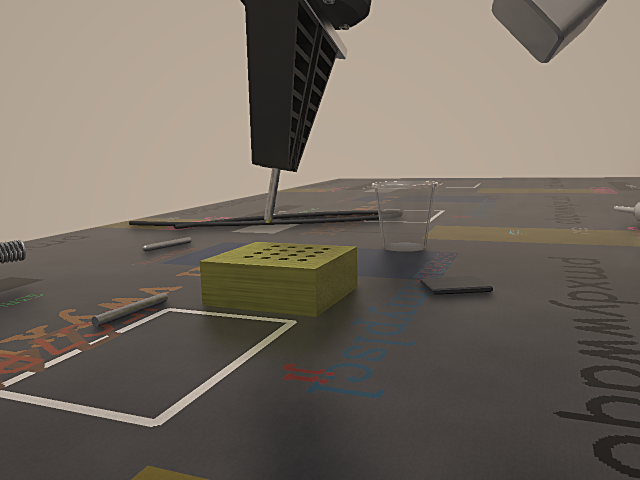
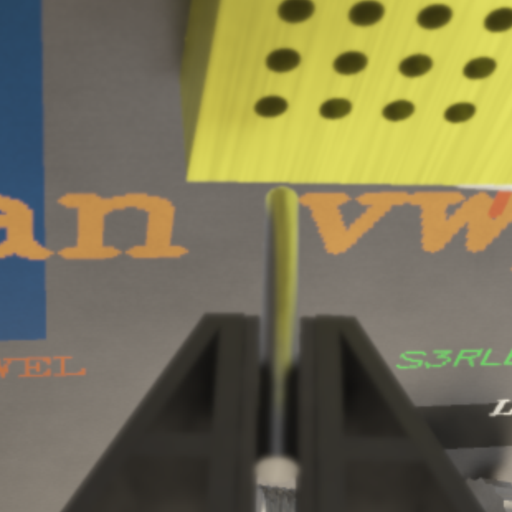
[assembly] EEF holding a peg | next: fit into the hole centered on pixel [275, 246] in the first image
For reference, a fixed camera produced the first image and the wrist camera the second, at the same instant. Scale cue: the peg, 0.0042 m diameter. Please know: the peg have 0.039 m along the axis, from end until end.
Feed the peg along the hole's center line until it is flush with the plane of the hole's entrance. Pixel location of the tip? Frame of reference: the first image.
(268,246)
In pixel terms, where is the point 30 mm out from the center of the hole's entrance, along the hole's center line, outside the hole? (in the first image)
(273,183)
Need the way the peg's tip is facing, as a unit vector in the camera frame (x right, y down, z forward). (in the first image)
[-0.16, 0.98, 0.08]
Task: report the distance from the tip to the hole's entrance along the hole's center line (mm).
11.3 mm
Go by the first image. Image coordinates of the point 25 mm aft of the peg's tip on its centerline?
(276,171)
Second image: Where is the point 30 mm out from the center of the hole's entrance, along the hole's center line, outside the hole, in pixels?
(301,307)
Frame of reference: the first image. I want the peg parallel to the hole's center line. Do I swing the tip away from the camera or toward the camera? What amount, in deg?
away, 4°
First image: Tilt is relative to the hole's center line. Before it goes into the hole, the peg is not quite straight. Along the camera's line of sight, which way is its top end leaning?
Away from the camera
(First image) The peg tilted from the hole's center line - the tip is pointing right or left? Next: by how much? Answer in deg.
left, 11°
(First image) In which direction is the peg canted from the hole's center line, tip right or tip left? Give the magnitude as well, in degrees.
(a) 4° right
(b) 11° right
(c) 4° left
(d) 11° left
d
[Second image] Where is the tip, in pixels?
(282,192)
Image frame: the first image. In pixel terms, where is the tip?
(267,223)
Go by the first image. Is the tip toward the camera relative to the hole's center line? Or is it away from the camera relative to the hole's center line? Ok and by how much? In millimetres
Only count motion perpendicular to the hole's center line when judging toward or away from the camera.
away, 1.0 mm
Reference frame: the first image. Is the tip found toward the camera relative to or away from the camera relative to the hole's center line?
away
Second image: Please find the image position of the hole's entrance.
(271,106)
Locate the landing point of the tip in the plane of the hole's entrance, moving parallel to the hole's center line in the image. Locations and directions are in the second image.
(272,124)
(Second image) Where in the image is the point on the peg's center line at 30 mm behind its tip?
(278,391)
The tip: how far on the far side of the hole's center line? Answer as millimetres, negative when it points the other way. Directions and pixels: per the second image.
3.5
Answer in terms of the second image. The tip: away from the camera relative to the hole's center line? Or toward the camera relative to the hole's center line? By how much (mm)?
away, 3.5 mm
